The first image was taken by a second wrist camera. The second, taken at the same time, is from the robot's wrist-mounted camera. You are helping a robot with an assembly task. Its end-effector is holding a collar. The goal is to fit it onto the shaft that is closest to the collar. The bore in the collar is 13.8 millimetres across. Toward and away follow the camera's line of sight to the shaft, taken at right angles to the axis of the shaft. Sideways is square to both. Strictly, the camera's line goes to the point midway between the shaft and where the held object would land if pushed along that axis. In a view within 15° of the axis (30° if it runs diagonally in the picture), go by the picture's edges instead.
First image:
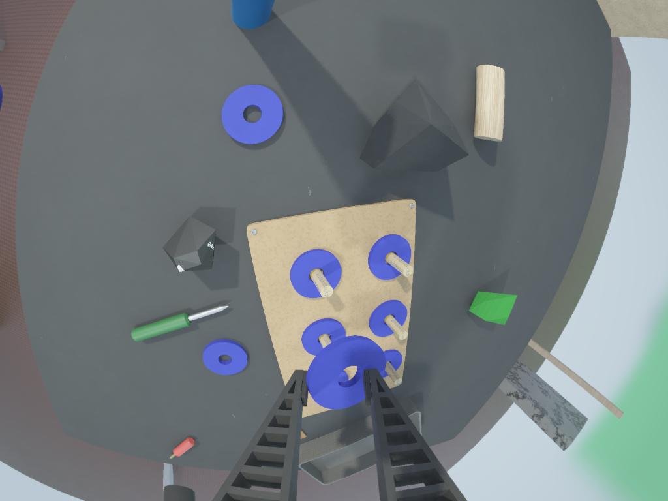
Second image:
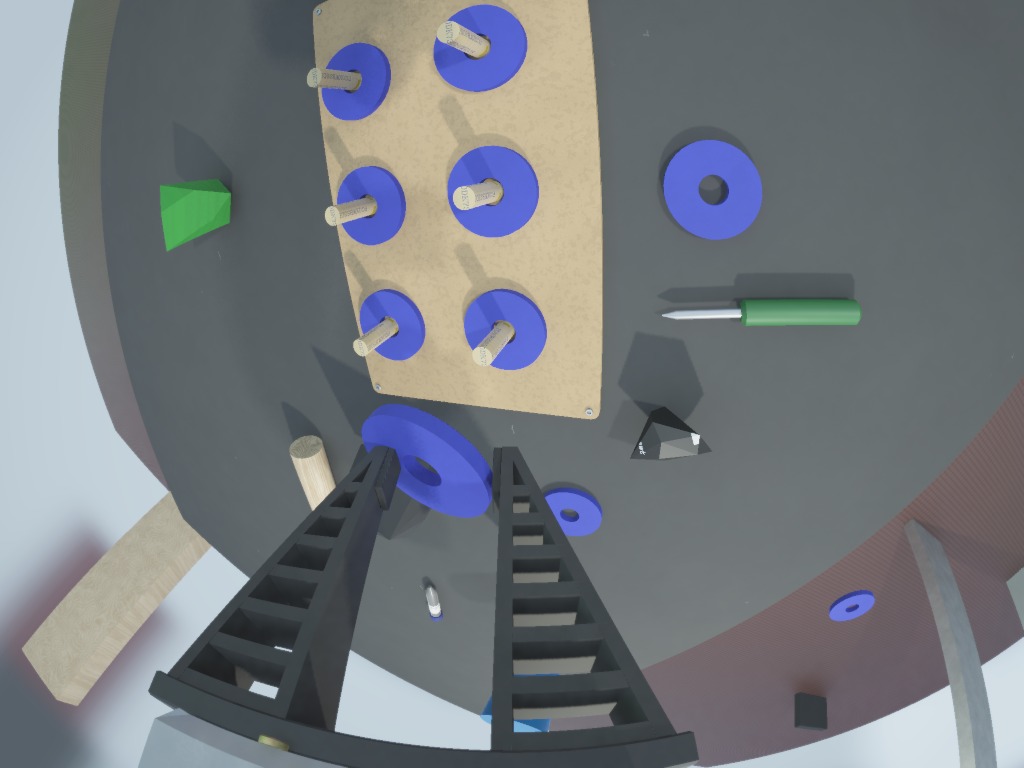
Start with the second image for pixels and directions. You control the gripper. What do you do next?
Swing the collar's rear end 12 degrees to the near side, pivoting on its leading end. Shift the collar 8 mm left and 12 mm to the far side. Then push it straight on.
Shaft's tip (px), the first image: (327, 291)
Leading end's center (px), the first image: (345, 371)
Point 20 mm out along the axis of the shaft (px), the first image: (335, 305)
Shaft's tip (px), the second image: (482, 356)
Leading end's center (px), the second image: (430, 459)
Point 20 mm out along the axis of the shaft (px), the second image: (464, 377)
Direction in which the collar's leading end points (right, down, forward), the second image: [0.41, -0.62, 0.67]
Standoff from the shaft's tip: 76 mm
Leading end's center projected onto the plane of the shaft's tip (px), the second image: (510, 350)
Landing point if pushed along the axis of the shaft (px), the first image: (309, 300)
